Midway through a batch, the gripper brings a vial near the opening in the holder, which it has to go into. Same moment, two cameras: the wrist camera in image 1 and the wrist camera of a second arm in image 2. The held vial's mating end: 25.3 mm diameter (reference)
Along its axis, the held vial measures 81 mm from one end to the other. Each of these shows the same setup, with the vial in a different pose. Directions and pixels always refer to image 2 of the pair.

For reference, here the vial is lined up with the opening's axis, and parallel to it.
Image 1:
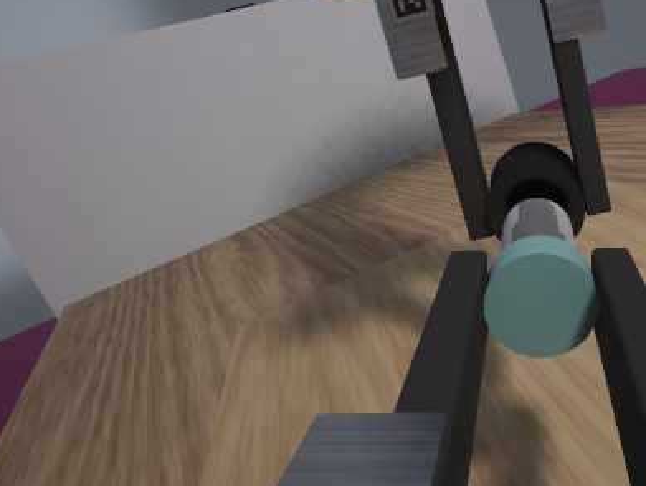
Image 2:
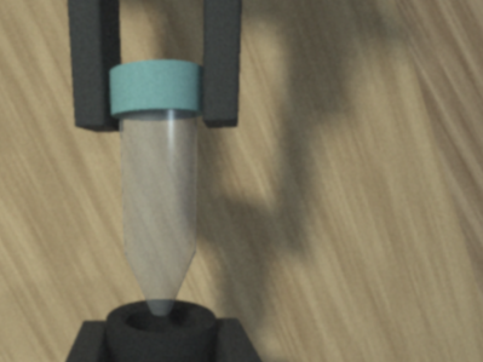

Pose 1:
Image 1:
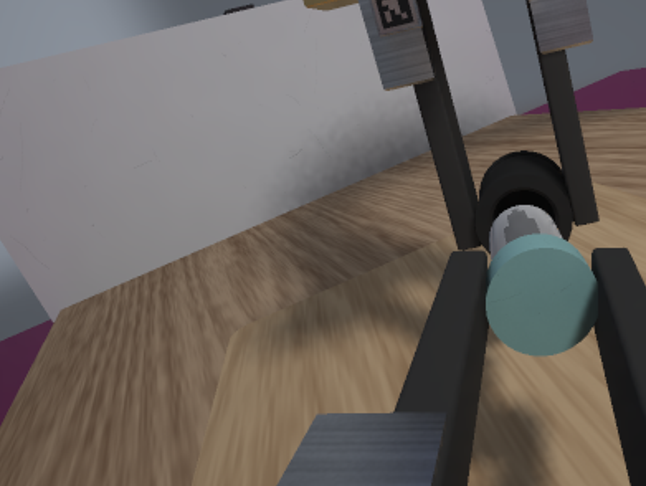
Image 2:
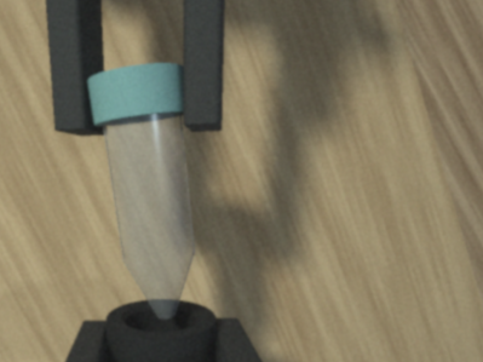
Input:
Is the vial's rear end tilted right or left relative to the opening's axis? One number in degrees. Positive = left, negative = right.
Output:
6
